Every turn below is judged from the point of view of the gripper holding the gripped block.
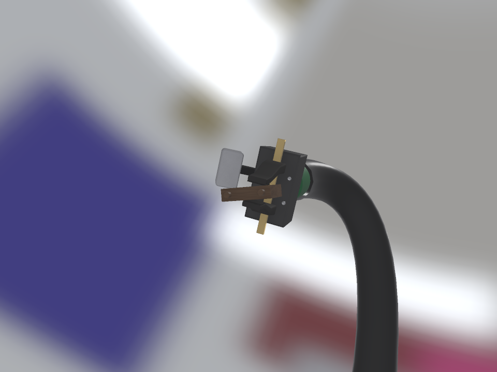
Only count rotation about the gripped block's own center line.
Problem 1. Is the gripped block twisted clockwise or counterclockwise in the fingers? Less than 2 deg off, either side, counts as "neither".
Clockwise
